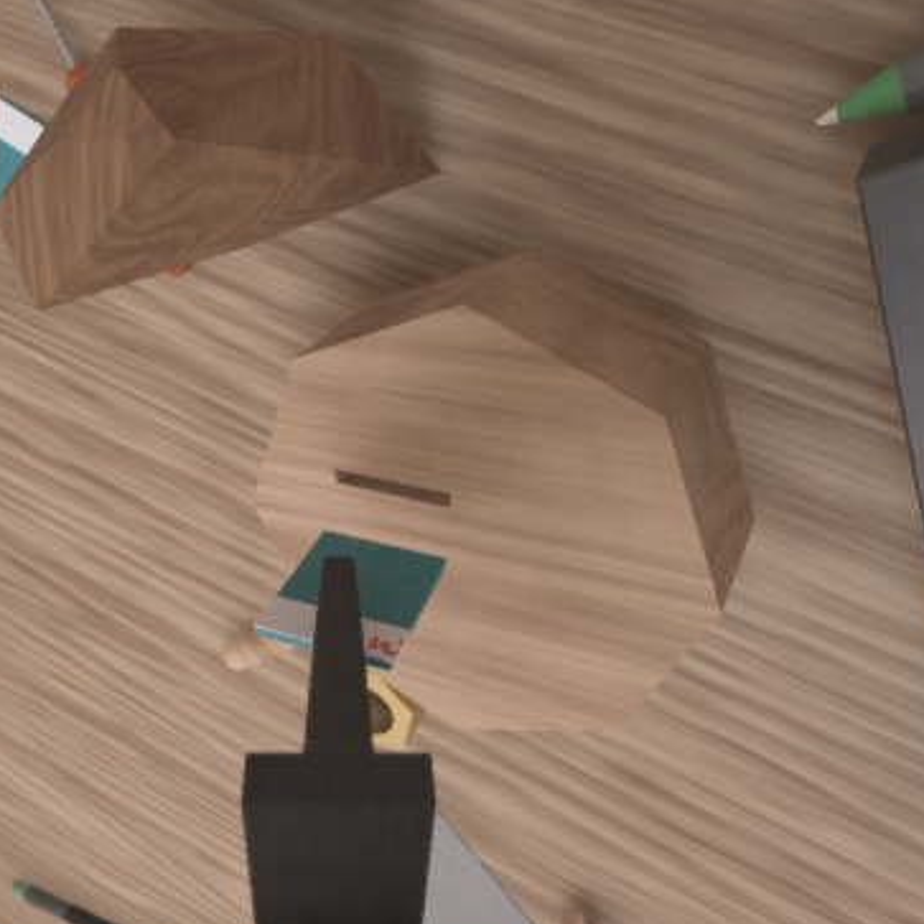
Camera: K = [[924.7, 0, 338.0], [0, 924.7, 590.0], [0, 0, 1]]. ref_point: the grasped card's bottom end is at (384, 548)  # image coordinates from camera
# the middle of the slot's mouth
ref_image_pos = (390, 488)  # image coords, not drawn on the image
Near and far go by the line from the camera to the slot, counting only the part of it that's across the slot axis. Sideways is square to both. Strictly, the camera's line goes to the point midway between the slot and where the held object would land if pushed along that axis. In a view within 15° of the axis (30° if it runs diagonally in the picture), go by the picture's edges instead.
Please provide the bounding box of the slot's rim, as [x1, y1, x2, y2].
[335, 470, 449, 507]
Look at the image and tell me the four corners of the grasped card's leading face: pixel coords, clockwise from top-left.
(324, 529), (446, 557), (445, 567), (324, 538)
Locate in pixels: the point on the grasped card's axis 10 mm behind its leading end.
(366, 576)
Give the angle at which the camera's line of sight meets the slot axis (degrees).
40
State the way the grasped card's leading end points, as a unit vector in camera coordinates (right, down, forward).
[0.35, -0.54, 0.76]
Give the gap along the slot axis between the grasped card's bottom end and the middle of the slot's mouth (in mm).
12
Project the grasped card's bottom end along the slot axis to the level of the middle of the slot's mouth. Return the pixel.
(412, 516)
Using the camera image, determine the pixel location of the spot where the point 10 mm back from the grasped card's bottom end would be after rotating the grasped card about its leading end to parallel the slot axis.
(359, 576)
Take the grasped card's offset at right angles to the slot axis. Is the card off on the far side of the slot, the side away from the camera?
Yes
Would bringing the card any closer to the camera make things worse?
No
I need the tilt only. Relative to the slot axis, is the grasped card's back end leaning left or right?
Right
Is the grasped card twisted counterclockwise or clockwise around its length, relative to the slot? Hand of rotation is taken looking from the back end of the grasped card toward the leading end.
Clockwise
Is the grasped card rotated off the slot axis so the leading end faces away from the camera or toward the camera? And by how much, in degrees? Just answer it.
7° away
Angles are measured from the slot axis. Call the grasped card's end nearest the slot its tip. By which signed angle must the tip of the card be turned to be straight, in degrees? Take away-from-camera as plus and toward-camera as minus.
-7°
